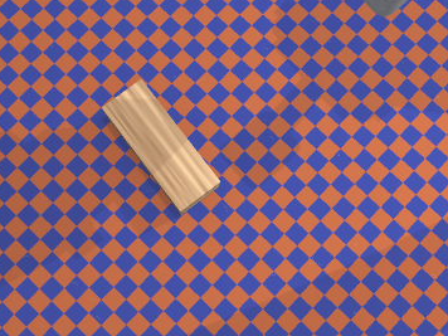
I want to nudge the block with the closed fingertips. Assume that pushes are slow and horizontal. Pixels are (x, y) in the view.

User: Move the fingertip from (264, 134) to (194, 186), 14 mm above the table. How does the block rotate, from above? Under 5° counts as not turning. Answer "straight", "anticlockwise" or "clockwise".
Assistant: clockwise
